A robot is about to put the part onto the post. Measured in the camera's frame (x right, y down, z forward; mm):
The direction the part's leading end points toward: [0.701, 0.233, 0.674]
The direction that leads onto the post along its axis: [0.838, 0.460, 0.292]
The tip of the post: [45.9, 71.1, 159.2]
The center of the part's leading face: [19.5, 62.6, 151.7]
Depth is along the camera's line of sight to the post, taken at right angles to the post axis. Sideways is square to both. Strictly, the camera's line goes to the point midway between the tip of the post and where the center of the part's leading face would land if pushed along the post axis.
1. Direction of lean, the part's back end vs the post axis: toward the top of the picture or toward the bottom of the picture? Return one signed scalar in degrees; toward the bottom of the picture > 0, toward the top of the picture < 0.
15

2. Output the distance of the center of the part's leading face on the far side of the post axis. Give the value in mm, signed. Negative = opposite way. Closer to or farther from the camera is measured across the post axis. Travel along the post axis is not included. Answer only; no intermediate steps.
2

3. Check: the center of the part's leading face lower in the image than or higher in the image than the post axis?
Lower

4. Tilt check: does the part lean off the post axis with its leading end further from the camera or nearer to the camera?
Further
